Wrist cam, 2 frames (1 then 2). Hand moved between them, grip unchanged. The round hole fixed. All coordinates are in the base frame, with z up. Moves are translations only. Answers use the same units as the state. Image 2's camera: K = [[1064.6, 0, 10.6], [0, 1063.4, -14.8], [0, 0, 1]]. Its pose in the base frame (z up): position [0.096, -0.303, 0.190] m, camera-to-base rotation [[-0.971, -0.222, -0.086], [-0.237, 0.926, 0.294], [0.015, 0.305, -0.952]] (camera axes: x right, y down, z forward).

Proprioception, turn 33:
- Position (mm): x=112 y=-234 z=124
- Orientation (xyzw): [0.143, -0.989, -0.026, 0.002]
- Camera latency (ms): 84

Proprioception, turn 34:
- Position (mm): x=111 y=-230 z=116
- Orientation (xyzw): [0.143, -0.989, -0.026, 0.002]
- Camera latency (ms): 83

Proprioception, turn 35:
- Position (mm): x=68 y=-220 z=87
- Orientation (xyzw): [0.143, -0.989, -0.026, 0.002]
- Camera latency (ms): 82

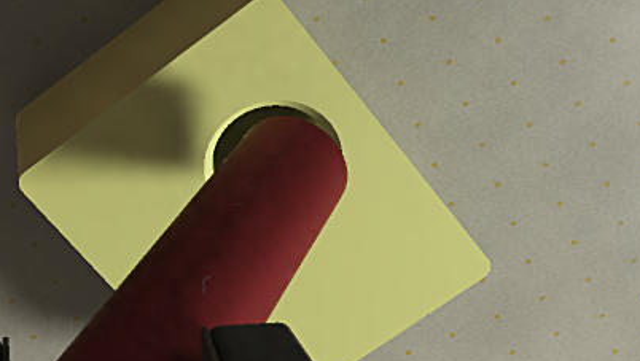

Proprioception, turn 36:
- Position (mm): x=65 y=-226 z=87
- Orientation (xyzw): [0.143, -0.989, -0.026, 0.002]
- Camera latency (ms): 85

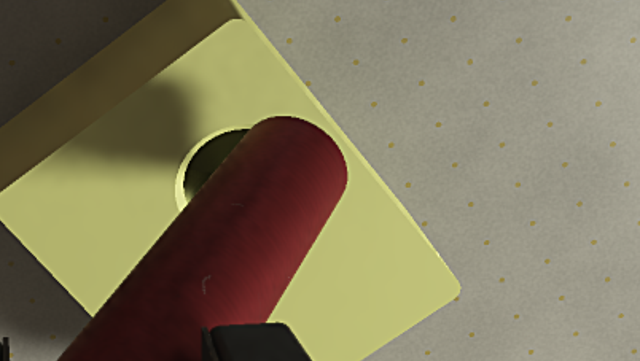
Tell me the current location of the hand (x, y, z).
x=65 y=-226 z=87
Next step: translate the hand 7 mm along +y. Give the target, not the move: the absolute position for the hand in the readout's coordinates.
x=65 y=-219 z=87
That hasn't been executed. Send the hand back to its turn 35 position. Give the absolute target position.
x=68 y=-220 z=87
